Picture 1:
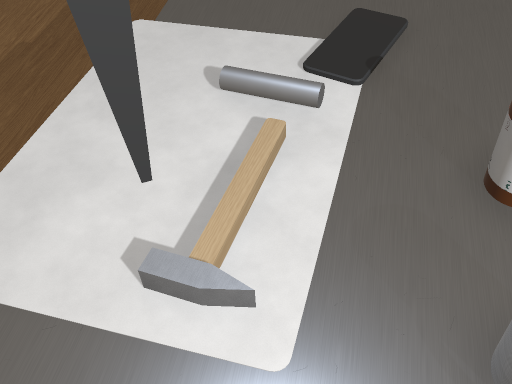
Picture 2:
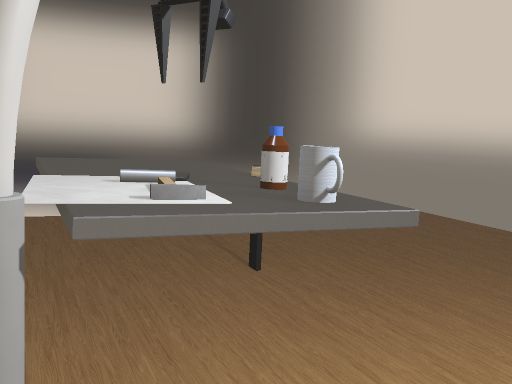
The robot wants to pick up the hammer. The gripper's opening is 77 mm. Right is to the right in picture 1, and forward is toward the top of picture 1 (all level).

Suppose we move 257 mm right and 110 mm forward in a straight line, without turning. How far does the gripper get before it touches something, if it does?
All the way
